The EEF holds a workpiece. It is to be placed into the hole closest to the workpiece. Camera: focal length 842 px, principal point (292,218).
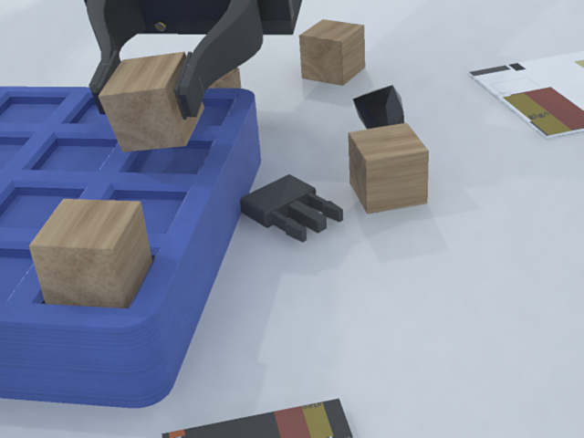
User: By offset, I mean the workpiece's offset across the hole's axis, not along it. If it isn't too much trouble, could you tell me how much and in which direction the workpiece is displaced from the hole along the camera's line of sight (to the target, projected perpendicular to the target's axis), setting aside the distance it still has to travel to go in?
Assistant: 2.7 mm toward the camera
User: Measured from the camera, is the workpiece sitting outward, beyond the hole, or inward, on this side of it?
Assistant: Inward
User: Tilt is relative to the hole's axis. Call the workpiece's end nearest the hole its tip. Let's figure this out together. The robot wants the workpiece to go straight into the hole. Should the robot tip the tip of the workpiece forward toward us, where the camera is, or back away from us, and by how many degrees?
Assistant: Forward toward us, 3 degrees.
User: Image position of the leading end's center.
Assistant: (164,130)
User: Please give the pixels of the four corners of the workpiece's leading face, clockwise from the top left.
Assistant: (144,114), (204,108), (186,146), (122,152)
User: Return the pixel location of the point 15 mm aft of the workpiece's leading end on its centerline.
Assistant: (152,99)
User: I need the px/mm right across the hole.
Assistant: 2.3
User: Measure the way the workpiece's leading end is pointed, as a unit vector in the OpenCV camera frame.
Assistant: [0.23, 0.77, 0.60]
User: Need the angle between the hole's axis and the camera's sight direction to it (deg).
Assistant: 62
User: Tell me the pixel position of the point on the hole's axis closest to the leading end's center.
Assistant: (165,127)
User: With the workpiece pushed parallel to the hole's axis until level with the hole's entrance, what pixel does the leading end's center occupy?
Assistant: (168,156)
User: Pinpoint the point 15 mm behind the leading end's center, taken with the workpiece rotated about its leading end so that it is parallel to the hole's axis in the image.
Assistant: (158,97)
